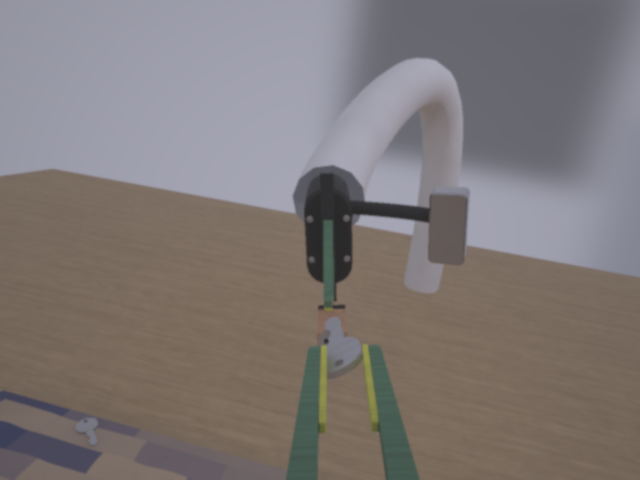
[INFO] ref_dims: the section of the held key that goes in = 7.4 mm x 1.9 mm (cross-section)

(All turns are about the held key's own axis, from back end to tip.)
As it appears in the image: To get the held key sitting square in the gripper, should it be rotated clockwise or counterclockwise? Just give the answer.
clockwise

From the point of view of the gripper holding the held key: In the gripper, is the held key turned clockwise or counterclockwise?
counterclockwise

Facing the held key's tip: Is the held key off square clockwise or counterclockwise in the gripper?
clockwise
